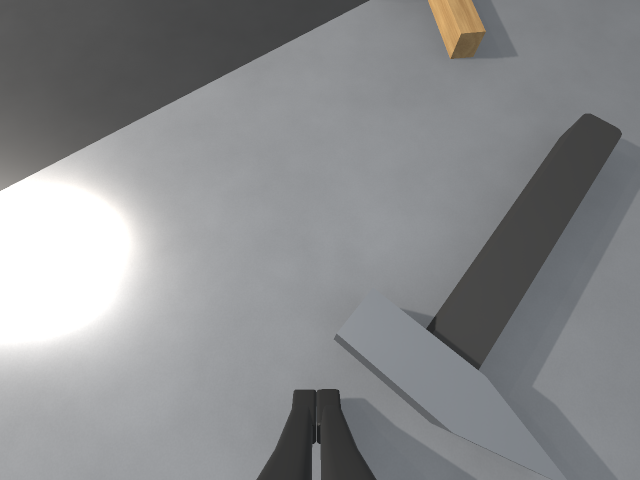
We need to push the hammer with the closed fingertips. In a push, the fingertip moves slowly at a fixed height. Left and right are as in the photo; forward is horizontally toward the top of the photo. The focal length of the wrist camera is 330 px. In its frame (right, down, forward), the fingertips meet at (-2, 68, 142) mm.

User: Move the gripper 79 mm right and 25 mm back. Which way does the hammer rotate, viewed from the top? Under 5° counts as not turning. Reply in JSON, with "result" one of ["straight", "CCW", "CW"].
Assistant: {"result": "straight"}

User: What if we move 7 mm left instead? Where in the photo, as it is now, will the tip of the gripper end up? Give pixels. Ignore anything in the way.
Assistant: (299, 398)

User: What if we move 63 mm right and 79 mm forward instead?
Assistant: (437, 230)

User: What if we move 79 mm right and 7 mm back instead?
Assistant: (501, 415)
